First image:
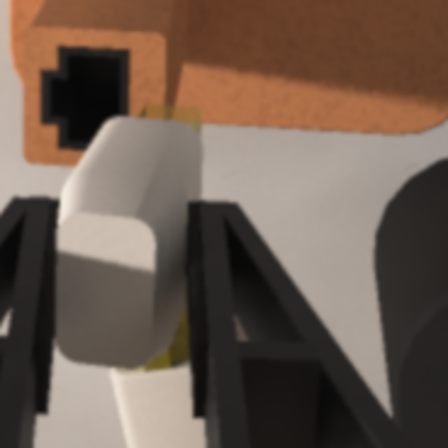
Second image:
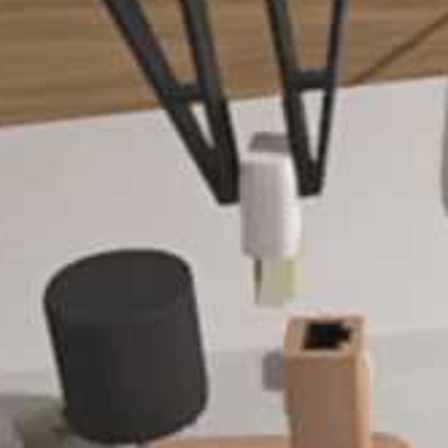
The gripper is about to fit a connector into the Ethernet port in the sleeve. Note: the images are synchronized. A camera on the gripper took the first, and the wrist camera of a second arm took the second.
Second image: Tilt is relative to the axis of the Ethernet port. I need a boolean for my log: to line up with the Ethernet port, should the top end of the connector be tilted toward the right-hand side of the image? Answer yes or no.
no

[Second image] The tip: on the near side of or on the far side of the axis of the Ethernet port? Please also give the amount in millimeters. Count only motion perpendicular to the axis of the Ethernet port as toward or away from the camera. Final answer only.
3.2 mm to the far side

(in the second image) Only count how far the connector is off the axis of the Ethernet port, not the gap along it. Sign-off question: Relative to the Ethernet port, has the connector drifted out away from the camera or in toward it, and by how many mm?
Out away from the camera, 3.2 mm

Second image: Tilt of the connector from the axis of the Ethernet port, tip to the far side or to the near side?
Far side

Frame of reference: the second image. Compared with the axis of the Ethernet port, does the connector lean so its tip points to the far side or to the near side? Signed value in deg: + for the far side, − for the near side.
5

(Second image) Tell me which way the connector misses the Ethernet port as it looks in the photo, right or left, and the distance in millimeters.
Left, 10.7 millimeters
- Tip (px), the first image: (172, 151)
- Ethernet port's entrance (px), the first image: (93, 99)
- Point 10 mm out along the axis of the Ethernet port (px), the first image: (82, 131)
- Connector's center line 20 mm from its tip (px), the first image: (141, 215)
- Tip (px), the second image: (272, 294)
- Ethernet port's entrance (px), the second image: (323, 335)
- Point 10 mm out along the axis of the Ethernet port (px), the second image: (320, 299)
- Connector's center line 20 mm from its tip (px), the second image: (271, 221)
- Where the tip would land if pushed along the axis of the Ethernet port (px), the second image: (277, 333)
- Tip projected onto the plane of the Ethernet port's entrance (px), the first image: (179, 115)

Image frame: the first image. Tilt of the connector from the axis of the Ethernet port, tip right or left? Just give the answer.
Right

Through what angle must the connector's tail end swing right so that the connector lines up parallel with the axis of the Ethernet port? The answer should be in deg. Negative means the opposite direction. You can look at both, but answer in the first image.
6

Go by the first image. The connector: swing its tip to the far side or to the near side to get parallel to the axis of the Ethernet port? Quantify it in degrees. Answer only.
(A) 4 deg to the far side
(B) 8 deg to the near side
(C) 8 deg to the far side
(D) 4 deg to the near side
D

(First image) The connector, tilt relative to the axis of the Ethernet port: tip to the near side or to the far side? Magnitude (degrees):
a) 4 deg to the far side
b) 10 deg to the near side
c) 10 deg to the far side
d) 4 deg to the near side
a
